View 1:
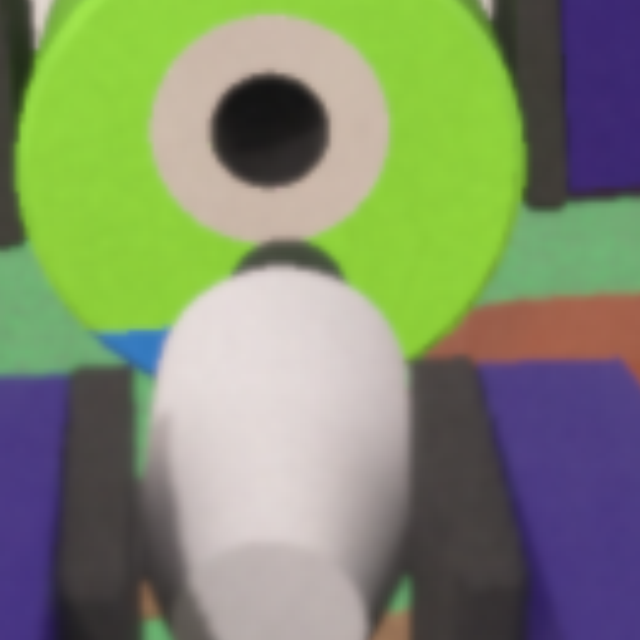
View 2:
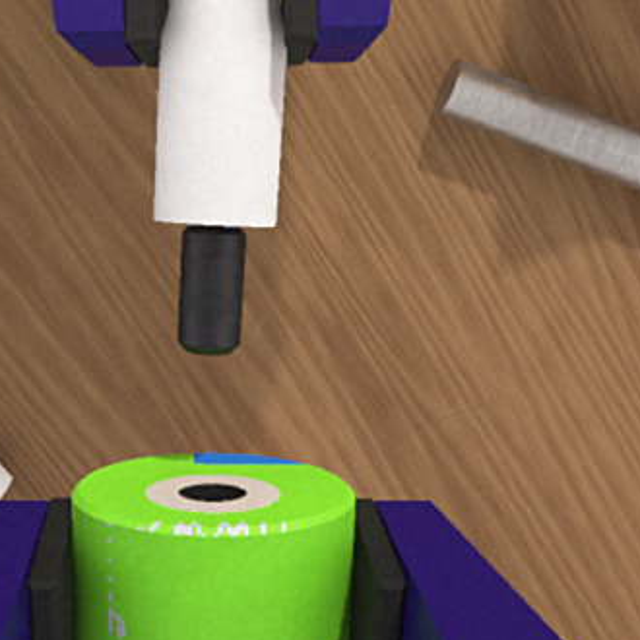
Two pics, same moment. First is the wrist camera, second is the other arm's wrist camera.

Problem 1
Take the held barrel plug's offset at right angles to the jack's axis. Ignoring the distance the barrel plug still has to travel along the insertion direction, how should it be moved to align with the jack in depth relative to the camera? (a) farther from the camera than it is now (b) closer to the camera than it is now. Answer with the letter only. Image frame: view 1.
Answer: b
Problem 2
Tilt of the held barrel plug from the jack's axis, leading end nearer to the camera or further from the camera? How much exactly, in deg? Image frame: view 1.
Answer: 0°
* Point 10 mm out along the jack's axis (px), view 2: (213, 378)
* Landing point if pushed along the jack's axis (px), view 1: (283, 205)
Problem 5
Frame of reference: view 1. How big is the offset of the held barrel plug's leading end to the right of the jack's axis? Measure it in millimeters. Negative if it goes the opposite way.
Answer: 0.5
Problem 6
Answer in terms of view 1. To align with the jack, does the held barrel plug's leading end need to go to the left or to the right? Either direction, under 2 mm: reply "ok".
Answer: ok
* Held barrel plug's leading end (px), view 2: (208, 352)
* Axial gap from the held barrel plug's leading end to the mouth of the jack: 11.6 mm
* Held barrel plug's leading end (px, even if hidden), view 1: (288, 288)
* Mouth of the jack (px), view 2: (212, 492)
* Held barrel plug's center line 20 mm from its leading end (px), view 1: (277, 475)
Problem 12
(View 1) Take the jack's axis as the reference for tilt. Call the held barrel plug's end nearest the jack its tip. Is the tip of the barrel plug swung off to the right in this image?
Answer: Yes.
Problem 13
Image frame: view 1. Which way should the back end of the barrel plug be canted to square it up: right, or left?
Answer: It should be canted right.
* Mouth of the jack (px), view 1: (269, 130)
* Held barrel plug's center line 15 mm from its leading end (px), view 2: (217, 174)
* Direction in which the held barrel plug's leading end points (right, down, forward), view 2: [-0.05, 0.97, 0.25]
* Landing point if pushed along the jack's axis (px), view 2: (207, 480)
